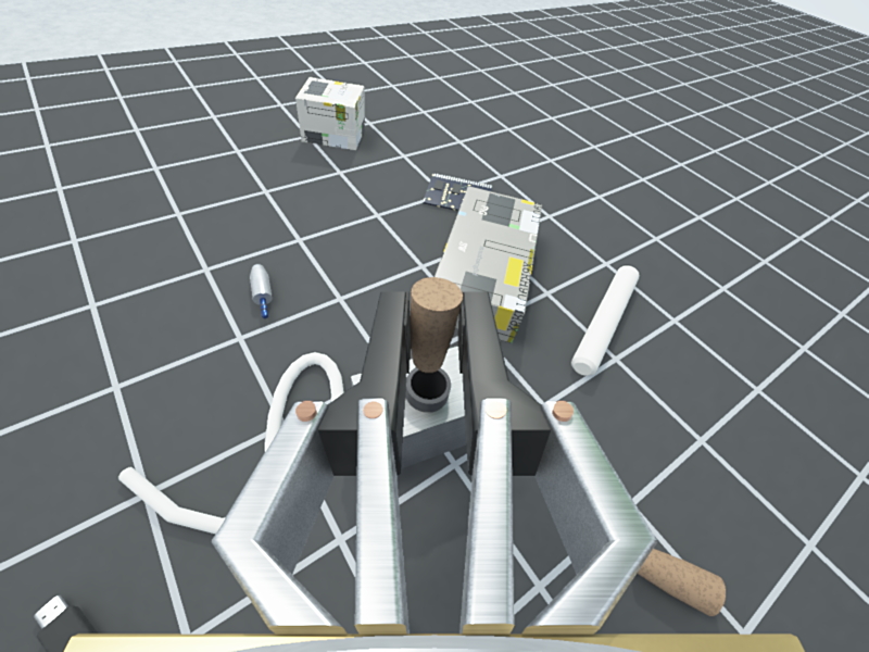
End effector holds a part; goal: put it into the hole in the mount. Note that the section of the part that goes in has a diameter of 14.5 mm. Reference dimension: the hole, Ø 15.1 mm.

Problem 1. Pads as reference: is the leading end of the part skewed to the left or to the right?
left

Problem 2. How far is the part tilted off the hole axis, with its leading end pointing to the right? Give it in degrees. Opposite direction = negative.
2

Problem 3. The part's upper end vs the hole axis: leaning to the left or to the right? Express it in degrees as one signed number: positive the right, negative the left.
-2

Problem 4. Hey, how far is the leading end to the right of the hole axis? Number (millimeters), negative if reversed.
-1.9

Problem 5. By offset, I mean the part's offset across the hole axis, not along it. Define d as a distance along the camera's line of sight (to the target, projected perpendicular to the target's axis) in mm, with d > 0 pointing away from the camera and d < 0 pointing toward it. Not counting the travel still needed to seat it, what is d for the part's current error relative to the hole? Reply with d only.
-7.1

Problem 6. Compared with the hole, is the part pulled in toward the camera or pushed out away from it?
Pulled in

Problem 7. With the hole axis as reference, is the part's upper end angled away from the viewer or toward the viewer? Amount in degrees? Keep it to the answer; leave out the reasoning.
away, 7°

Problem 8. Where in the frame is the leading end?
(428, 360)

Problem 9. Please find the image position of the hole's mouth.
(428, 383)

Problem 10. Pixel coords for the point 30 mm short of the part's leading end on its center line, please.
(436, 294)

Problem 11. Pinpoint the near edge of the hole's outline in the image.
(425, 399)

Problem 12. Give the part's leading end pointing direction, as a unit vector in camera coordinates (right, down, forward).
[-0.10, 0.71, 0.70]

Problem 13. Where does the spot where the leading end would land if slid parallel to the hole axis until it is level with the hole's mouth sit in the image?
(421, 397)

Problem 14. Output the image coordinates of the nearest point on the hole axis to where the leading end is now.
(436, 344)

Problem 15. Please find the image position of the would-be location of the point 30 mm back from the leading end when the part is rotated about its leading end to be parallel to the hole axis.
(438, 303)
